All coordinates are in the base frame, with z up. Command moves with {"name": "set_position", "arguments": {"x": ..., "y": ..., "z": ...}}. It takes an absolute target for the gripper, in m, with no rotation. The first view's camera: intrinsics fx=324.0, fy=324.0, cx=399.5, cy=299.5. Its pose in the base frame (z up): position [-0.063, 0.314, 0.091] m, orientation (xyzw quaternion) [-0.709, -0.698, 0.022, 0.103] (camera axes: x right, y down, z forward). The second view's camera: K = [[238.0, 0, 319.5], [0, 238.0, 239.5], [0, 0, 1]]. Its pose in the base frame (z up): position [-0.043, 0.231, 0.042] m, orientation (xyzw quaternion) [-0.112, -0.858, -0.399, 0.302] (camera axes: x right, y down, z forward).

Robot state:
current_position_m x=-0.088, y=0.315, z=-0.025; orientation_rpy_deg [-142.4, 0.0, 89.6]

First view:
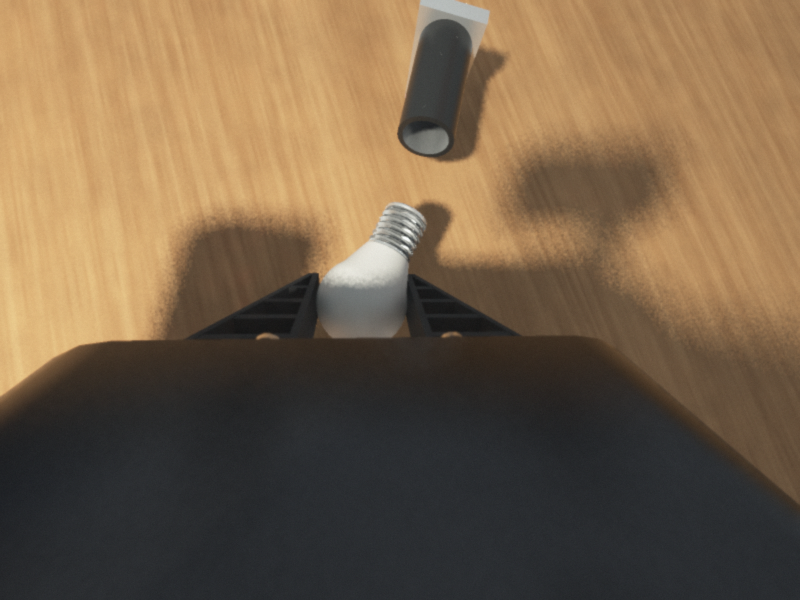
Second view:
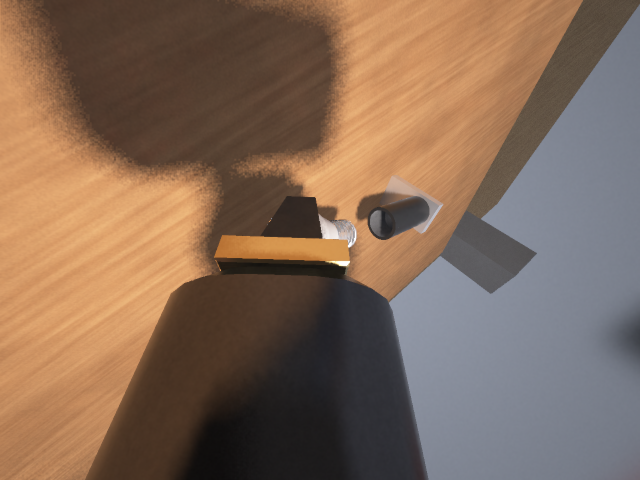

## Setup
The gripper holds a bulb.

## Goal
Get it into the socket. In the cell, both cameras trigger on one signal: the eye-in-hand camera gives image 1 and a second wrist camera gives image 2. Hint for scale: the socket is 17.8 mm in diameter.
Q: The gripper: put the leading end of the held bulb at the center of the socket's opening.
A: {"name": "set_position", "arguments": {"x": -0.119, "y": 0.323, "z": -0.023}}
